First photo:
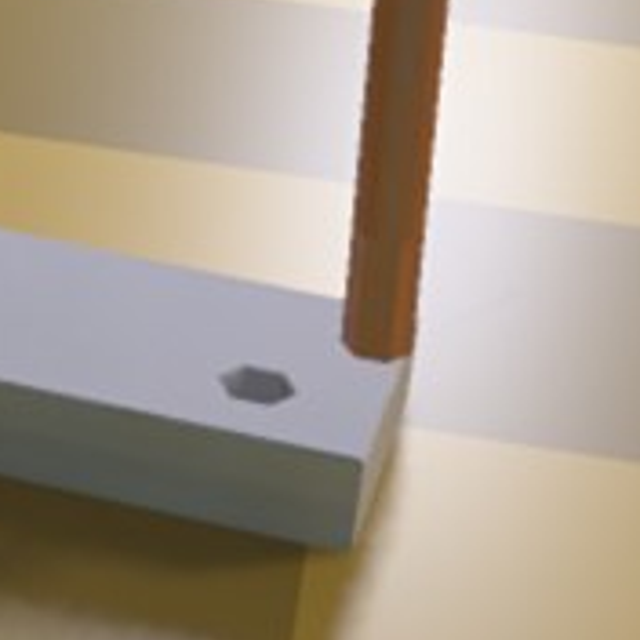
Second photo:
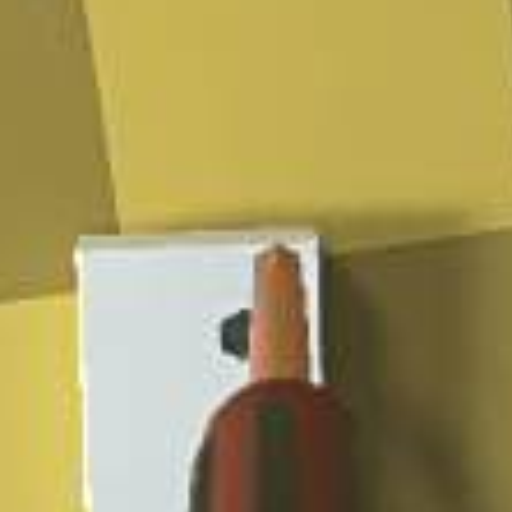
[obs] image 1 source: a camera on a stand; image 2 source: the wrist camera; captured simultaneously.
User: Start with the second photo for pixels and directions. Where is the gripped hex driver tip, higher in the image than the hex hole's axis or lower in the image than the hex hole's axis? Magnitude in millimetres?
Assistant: Higher, 9 mm

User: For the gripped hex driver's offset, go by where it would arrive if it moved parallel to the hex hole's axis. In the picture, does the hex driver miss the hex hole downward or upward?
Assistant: It misses upward in the picture.

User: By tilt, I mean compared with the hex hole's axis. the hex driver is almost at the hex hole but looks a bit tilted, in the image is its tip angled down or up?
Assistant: its tip is angled up.

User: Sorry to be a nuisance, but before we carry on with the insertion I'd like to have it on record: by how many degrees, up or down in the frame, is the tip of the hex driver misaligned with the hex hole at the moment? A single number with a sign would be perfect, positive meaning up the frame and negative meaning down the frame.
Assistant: +3°

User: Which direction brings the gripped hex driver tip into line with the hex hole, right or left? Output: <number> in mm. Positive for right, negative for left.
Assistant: -3

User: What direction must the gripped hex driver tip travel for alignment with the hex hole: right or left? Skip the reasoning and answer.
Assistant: Left

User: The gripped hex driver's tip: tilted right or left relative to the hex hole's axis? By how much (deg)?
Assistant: Right, 4 degrees

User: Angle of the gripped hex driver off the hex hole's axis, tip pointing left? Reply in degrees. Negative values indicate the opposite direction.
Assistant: -4

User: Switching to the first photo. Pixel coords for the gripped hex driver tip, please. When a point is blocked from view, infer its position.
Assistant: (376, 350)

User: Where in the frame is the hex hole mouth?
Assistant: (256, 385)

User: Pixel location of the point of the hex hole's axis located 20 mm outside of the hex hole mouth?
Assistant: (286, 153)

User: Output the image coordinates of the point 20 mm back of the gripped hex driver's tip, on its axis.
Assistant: (400, 101)

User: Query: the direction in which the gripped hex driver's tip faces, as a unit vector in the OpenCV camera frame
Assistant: [-0.04, 0.95, 0.32]

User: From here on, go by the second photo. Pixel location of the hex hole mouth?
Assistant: (246, 336)

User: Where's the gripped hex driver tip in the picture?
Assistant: (277, 267)

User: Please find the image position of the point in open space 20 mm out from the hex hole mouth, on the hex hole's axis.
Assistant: (258, 387)

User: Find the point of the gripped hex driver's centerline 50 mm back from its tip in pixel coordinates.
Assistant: (282, 434)

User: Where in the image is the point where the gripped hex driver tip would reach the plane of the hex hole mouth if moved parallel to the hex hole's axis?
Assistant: (273, 252)

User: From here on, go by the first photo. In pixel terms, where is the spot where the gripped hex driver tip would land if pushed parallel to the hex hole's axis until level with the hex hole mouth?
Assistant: (364, 428)
